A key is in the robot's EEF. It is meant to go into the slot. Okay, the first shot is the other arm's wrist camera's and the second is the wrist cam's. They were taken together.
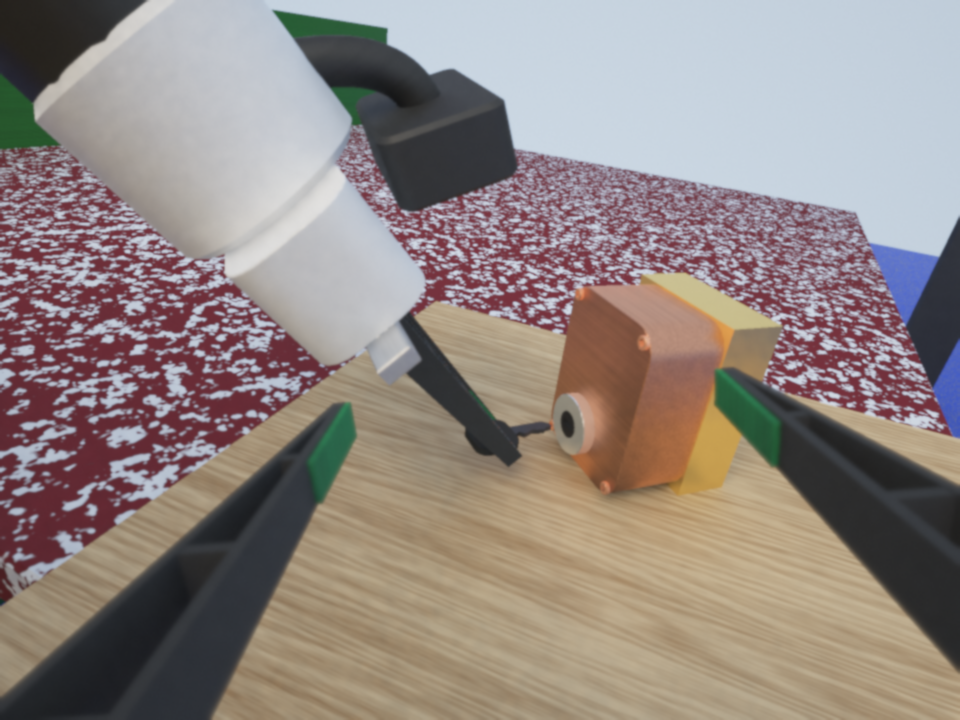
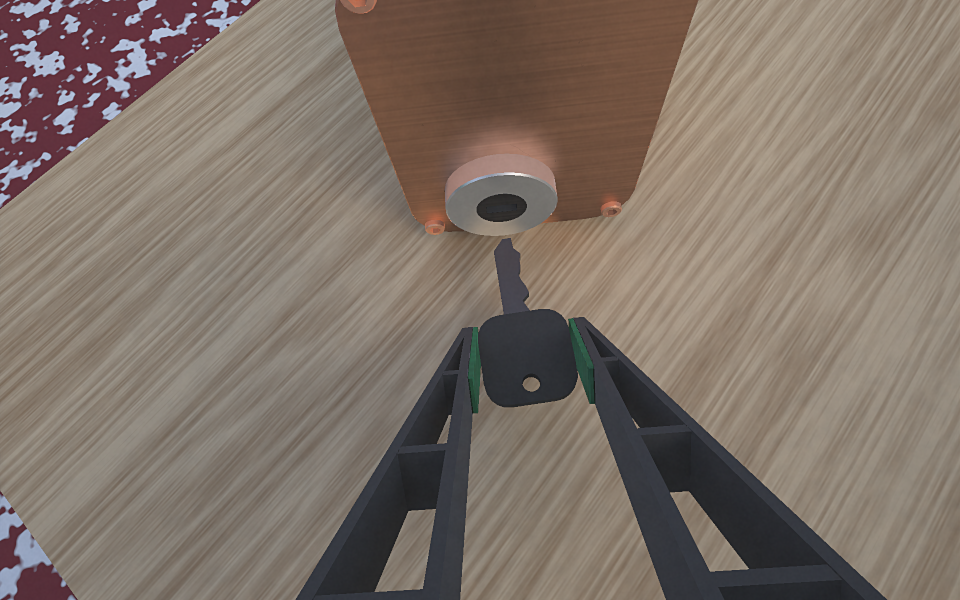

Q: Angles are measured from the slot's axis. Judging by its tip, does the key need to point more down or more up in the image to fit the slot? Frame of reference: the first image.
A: down

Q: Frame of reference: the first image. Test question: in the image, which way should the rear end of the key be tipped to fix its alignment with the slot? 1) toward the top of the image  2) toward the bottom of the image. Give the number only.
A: 1

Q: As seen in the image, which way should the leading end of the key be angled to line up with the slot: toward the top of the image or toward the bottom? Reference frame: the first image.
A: bottom

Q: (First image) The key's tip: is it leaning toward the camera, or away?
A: away

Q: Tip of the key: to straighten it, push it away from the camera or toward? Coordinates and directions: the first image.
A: Toward

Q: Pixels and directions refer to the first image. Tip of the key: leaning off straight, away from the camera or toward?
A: Away
